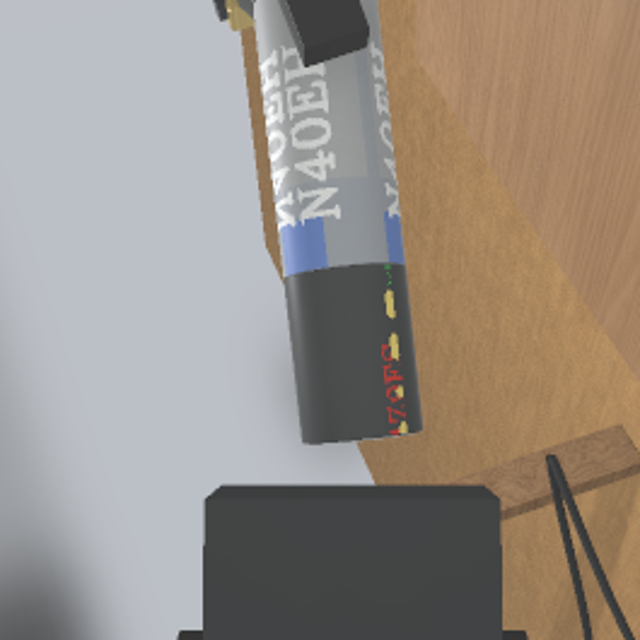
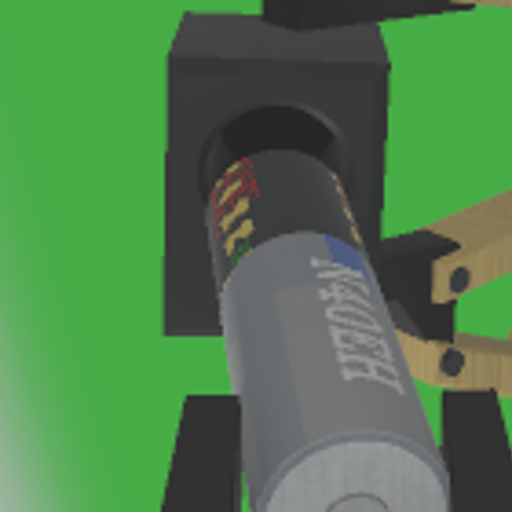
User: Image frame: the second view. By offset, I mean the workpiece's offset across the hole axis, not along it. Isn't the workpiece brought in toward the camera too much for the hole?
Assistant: No

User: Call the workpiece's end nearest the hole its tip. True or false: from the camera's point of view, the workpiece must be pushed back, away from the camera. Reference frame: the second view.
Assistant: False

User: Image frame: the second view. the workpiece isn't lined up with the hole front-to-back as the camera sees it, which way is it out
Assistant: back, away from the camera

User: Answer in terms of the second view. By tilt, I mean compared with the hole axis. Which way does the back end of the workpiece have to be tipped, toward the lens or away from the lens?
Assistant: Toward the lens

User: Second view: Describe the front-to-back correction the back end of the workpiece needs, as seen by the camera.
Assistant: Leaning toward the camera

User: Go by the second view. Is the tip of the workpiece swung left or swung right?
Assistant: It's swung left.

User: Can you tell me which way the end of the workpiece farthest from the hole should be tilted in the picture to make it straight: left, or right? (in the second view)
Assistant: Left

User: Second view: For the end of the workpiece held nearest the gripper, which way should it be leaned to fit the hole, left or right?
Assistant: left
